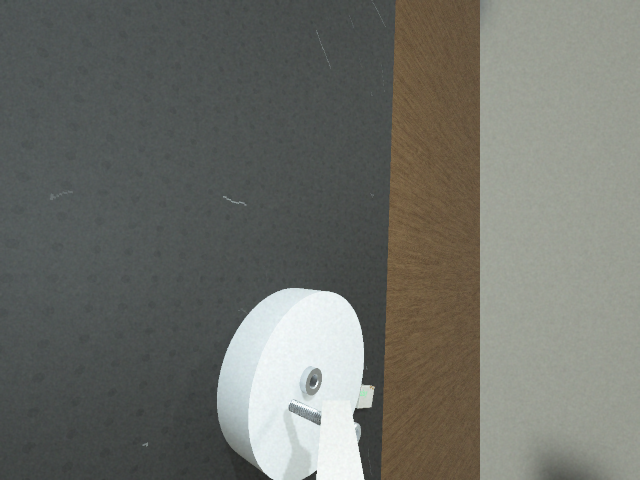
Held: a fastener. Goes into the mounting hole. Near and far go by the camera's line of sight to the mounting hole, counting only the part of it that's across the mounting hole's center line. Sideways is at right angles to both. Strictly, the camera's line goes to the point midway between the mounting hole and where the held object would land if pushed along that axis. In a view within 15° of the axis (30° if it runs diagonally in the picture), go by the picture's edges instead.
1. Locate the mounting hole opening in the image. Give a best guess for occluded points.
(314, 381)
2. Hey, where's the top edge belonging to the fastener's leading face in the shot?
(293, 399)
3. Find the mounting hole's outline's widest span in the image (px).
13 px
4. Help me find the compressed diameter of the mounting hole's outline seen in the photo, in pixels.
7 px
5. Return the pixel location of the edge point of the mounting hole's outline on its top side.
(316, 375)
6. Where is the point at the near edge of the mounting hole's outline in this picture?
(311, 380)
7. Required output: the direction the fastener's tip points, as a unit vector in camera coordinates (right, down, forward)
[-0.78, 0.02, 0.63]
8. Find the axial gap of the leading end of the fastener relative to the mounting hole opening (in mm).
2 mm
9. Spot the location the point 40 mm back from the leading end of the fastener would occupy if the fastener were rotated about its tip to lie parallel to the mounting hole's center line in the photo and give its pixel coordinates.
(355, 435)
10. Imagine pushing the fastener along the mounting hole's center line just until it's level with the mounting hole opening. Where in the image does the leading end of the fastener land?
(289, 403)
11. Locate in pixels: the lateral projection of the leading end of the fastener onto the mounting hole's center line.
(316, 382)
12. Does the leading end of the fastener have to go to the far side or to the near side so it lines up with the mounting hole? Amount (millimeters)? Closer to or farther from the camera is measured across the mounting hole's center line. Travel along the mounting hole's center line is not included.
Far side, 15 mm
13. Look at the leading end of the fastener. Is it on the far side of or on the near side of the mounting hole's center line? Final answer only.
Near side
